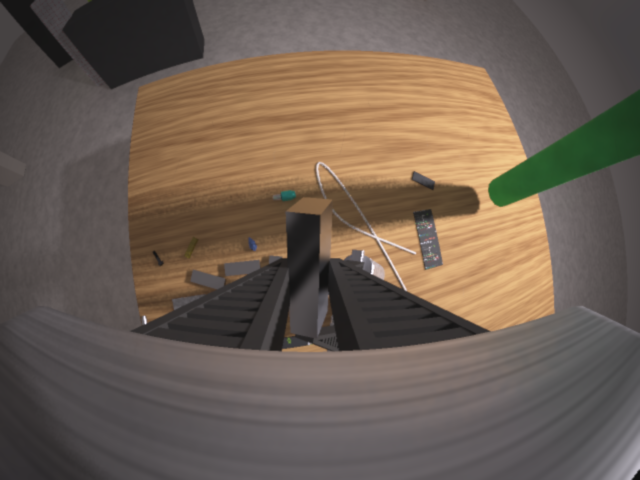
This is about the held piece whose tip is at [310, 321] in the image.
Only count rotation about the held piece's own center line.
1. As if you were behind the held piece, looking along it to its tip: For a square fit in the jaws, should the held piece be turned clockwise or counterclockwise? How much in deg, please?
Counterclockwise, 16°

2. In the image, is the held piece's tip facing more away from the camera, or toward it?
Away
